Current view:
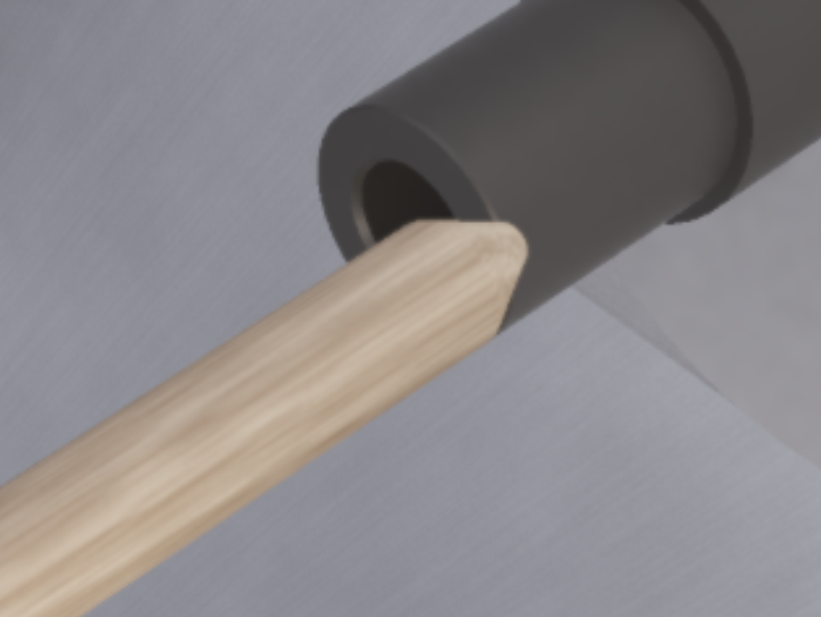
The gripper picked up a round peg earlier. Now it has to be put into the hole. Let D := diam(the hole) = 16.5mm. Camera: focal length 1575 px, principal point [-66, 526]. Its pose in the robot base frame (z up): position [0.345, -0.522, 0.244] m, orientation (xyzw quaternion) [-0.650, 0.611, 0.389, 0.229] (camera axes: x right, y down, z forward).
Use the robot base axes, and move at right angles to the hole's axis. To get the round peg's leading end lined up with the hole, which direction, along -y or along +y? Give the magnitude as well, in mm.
+y, 17.2 mm

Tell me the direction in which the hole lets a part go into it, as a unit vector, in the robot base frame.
[0.42, -0.26, -0.87]

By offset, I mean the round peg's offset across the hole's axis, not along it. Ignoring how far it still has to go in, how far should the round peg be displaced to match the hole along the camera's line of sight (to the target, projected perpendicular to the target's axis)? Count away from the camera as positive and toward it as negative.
+16.6 mm

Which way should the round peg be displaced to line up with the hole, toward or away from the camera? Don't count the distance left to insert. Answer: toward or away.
away

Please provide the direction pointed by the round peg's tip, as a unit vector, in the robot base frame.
[0.42, -0.26, -0.87]

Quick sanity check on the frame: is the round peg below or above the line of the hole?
Below
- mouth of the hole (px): [407, 231]
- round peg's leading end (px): [509, 242]
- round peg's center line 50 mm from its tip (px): [114, 502]
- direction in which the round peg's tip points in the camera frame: [0.82, -0.53, 0.21]
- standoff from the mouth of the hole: 1.4 mm
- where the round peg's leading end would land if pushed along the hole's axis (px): [520, 235]
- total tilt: 0°
